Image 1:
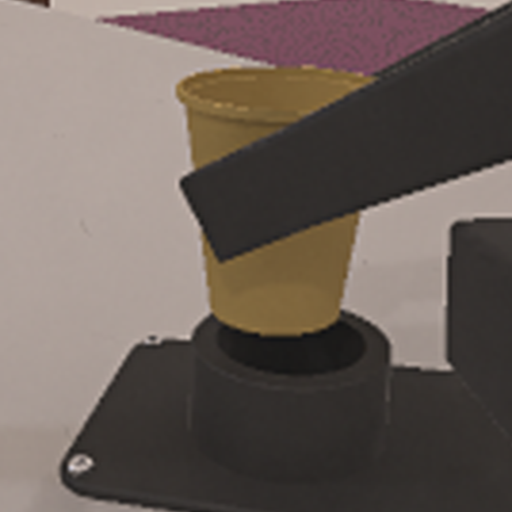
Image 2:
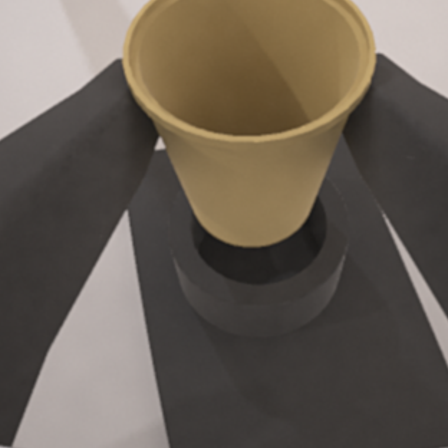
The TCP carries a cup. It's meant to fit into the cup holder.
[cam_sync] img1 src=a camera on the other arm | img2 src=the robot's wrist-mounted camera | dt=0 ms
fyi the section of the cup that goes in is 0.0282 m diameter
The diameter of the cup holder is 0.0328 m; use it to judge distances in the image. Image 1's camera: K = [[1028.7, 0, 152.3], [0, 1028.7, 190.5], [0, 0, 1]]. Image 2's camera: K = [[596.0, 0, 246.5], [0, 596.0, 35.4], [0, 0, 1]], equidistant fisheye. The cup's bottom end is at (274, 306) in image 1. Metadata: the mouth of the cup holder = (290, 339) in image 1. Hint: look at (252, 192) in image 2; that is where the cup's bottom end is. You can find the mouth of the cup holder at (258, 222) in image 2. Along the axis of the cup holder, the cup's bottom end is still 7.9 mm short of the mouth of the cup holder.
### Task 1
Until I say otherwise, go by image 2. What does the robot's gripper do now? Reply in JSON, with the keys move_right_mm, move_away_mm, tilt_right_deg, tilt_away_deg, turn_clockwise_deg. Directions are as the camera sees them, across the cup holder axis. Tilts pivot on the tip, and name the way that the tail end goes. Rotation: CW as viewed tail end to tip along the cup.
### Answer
{"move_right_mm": 1.4, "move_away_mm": -3.6, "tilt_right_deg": 0, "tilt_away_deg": 0, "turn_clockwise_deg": 0}
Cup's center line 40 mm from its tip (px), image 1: (281, 127)
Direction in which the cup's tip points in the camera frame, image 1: [0.00, 0.95, 0.31]
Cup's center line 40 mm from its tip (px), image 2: (249, 74)
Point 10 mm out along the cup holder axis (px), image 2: (258, 201)
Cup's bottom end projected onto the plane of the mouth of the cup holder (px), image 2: (252, 210)
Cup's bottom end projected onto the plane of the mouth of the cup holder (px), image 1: (272, 339)
